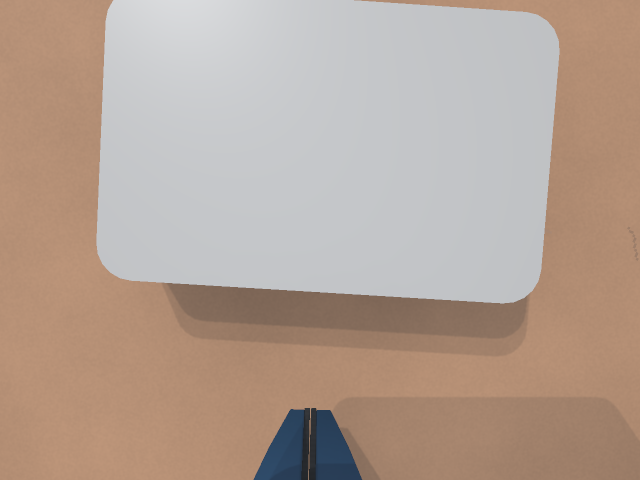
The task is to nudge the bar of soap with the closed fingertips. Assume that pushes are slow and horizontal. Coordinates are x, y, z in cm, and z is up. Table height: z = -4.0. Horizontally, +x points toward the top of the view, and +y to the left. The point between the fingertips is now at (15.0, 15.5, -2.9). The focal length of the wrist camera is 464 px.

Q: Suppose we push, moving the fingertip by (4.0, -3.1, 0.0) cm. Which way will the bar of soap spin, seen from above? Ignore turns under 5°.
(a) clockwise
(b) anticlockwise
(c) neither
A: b
